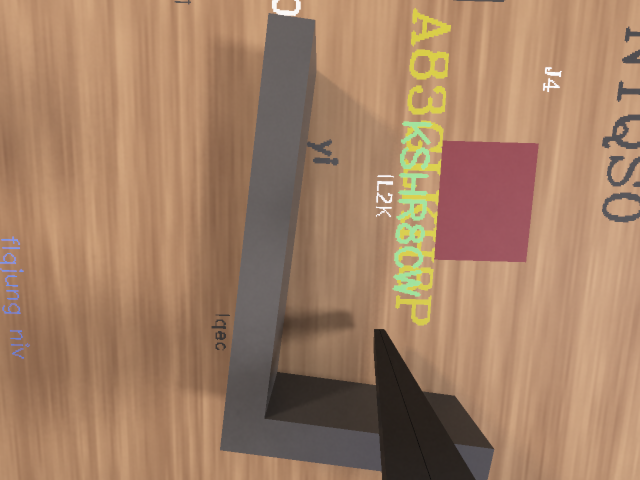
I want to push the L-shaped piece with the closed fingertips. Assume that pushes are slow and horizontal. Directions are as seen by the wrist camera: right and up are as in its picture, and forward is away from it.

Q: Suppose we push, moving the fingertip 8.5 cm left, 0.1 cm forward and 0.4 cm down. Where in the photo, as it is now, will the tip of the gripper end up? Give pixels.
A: (187, 343)

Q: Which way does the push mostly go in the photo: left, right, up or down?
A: left

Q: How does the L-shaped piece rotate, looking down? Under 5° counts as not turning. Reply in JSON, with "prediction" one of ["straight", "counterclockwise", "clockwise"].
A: {"prediction": "clockwise"}
